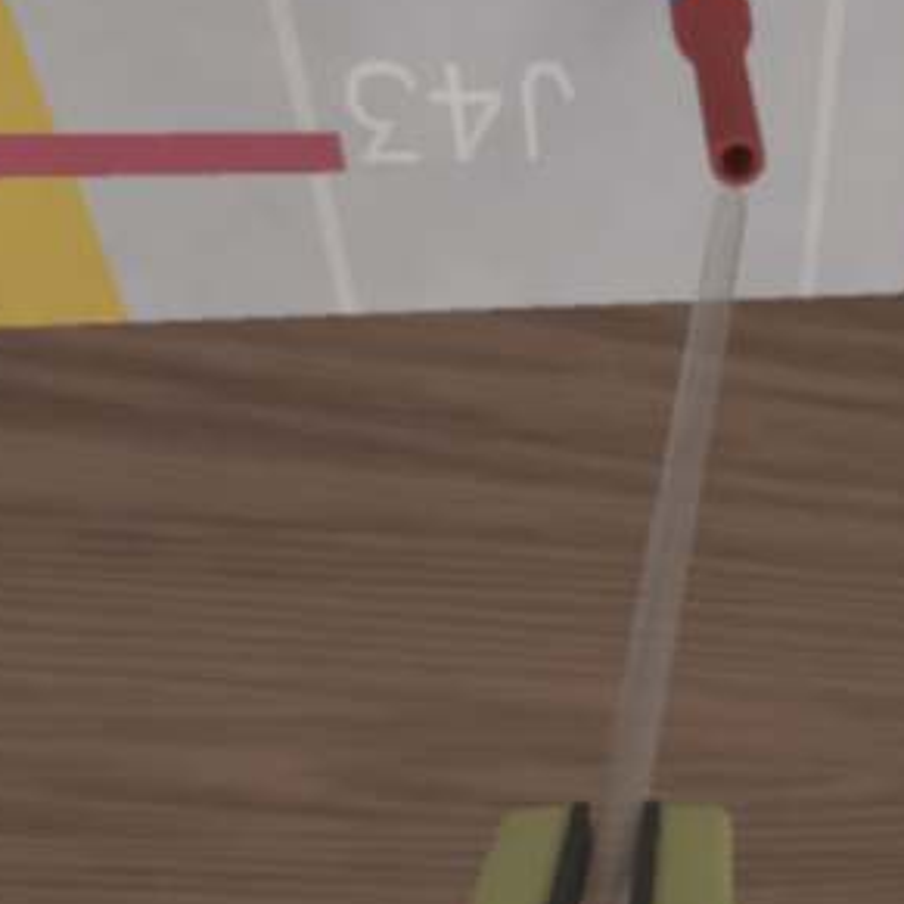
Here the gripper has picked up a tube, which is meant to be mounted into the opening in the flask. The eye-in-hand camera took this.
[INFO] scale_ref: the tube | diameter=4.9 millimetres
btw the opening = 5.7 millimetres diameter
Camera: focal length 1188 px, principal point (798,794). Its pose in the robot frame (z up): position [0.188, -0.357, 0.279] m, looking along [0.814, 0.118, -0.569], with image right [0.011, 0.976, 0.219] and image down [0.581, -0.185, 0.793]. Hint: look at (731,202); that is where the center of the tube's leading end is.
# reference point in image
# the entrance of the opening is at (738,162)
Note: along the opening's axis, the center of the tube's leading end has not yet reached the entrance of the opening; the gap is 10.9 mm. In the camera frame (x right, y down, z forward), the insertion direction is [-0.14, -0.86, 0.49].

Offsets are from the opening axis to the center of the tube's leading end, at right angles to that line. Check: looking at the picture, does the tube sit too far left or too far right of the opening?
Too far left
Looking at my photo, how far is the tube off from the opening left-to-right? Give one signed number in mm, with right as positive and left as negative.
-2 mm
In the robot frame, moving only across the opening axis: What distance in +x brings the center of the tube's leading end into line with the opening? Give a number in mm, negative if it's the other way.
1
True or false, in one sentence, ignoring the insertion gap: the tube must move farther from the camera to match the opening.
True, it must move farther from the camera.
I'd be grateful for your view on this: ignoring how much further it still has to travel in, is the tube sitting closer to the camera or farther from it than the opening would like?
closer
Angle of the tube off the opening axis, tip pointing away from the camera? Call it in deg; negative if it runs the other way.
3
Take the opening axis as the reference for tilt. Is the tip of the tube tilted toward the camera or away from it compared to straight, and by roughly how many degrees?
Away from the camera, 3°
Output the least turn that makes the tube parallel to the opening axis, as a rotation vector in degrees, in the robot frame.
[-12, 1, 1]
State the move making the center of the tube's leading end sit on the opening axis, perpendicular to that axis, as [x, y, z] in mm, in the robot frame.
[0.7, 2.1, 0.1]
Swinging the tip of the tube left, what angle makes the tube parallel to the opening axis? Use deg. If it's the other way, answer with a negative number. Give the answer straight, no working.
12
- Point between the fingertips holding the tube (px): (618,823)
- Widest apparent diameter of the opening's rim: 37 px
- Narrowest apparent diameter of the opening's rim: 35 px
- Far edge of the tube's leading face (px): (734,217)
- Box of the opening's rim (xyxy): [719, 144, 756, 179]
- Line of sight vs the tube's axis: 34°
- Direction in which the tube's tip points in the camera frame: [0.08, -0.86, 0.51]
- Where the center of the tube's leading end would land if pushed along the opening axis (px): (724,158)
